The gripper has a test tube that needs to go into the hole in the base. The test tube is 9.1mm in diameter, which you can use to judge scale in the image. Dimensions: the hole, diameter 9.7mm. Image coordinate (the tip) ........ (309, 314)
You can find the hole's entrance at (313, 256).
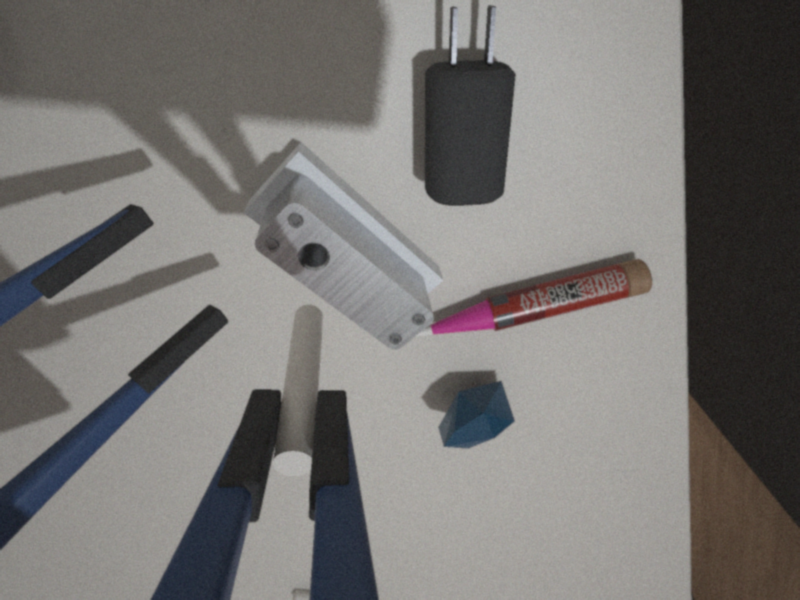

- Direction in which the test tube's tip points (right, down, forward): [-0.08, -0.58, 0.81]
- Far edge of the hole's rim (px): (312, 268)
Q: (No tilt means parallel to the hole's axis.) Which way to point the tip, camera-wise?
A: Away from the camera.
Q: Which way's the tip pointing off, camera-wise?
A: Toward the camera.
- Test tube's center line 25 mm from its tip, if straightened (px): (303, 366)
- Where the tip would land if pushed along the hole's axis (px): (313, 270)
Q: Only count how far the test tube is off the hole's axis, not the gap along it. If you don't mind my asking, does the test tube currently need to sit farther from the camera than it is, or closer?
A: closer
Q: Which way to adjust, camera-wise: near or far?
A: Near.
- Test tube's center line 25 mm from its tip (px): (303, 369)
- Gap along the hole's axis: 28.4 mm
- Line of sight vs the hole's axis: 28°
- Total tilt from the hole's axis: 3°
